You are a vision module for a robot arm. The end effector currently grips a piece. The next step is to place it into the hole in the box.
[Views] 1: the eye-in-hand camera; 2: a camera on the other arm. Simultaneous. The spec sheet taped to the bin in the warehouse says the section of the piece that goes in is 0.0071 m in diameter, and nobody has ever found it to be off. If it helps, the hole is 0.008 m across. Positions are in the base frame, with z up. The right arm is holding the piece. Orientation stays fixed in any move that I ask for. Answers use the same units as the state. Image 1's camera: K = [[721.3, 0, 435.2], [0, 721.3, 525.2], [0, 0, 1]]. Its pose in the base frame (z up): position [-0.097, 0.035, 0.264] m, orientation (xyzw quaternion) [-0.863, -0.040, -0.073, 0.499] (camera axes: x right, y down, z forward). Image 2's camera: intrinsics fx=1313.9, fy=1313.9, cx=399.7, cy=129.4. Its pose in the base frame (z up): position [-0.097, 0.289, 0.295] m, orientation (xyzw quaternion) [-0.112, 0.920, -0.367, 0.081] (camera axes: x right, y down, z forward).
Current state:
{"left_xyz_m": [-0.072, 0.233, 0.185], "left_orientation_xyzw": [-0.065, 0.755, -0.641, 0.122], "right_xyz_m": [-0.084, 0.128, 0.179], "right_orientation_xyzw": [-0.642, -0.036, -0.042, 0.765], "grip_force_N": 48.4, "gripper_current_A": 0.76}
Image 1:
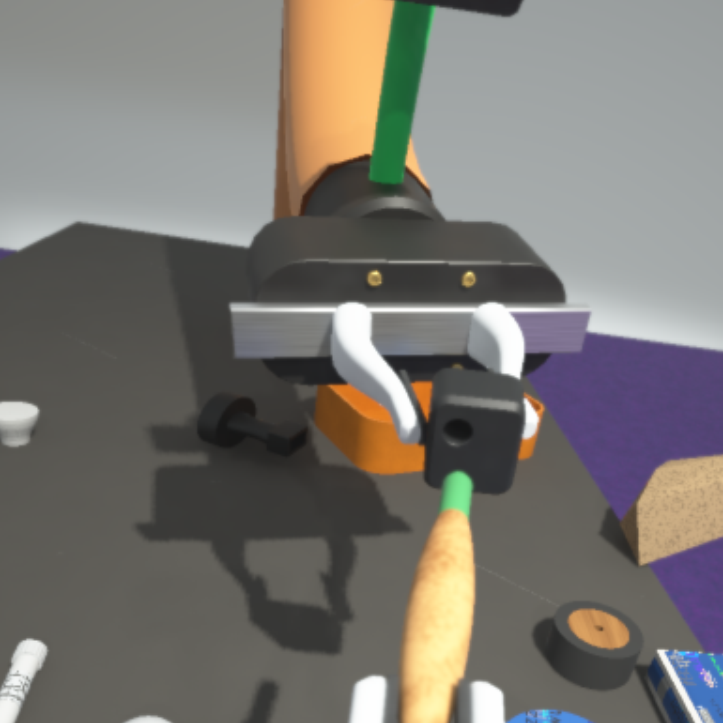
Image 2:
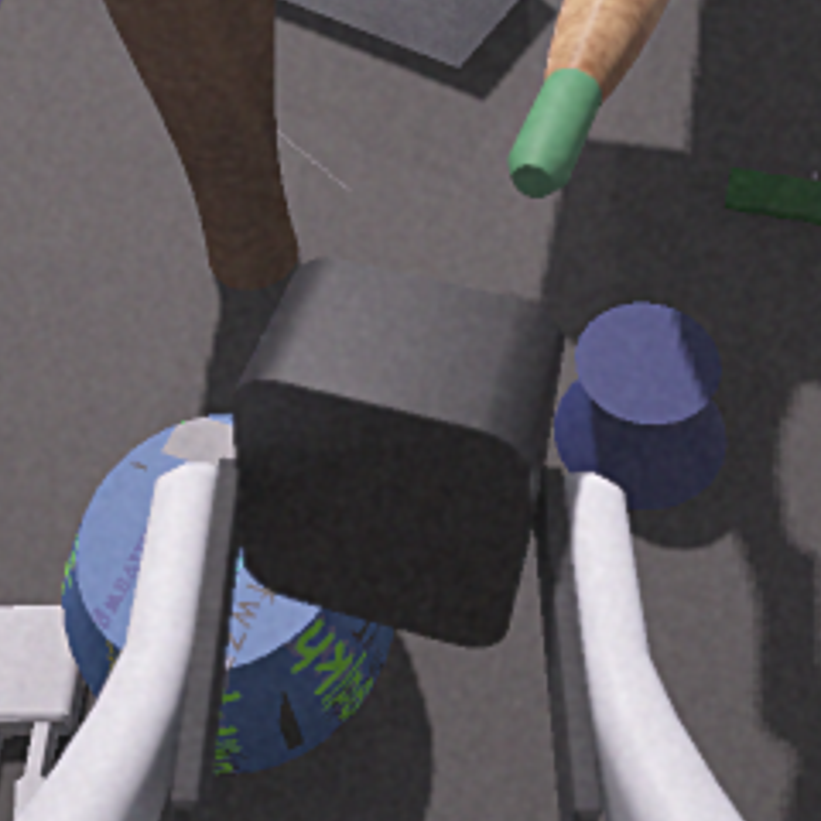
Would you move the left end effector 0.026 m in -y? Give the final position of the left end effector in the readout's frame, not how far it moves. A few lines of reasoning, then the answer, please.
Now at [-0.072, 0.233, 0.185]
Move by [0.000, -0.026, 0.000]
x: -0.072 + 0.000 = -0.072
y: 0.233 - 0.026 = 0.207
z: 0.185 + 0.000 = 0.185
Final answer: [-0.072, 0.207, 0.185]

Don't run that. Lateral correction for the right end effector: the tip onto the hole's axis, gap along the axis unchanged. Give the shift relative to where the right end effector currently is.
[0.000, 0.000, -0.002]

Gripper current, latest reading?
0.76 A
